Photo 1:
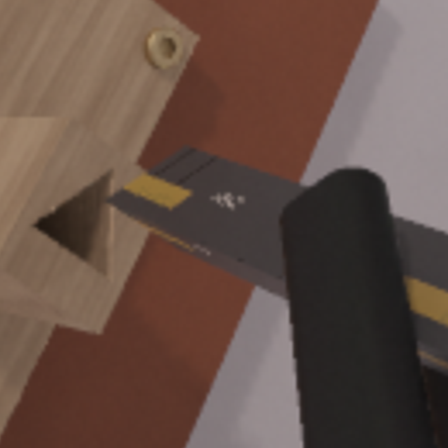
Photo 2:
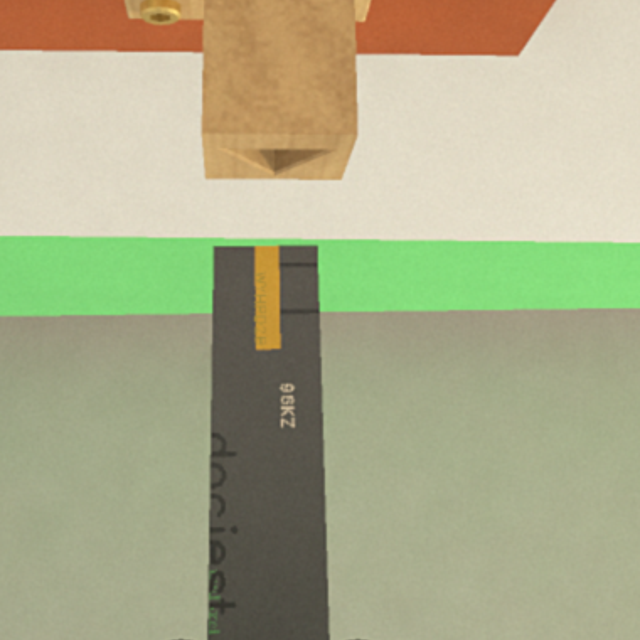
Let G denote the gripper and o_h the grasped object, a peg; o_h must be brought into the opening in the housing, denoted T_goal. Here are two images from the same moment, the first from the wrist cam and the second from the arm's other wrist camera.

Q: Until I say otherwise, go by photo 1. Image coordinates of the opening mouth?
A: (85,224)
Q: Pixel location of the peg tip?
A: (156,198)
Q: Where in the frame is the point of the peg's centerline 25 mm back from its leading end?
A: (271,245)
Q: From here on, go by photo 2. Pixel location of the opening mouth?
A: (276,158)
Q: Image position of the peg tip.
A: (265,256)
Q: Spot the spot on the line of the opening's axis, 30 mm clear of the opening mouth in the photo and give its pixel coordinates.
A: (277,430)
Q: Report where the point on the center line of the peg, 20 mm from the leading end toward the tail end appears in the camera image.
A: (267,432)
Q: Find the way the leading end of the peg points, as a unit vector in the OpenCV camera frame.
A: [-0.01, -0.89, 0.46]
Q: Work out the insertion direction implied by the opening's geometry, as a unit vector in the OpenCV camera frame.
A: [0.00, -0.95, 0.31]
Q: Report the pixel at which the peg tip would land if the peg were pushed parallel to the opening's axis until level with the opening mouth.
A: (265,169)
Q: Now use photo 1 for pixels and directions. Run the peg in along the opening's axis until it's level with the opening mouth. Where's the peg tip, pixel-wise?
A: (110,194)
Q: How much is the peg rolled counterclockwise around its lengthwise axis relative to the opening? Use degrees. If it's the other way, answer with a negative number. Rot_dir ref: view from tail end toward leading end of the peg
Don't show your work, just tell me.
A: 2
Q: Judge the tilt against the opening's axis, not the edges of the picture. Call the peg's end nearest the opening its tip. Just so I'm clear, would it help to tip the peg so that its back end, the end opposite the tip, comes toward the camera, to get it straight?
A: No
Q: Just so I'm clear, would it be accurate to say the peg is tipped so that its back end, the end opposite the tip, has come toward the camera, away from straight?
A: Yes
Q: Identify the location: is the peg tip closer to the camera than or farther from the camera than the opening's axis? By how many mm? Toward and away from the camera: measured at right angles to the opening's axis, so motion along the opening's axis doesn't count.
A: 2.9 mm farther
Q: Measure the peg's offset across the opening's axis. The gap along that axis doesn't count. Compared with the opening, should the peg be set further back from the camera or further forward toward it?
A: Further forward
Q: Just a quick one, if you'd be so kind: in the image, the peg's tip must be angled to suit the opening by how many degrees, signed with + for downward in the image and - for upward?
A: +8°
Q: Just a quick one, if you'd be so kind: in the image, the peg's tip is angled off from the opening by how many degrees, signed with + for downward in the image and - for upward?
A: -8°
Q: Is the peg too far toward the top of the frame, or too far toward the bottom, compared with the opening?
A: Too far toward the top
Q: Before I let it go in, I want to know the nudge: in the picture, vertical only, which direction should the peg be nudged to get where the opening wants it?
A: Down
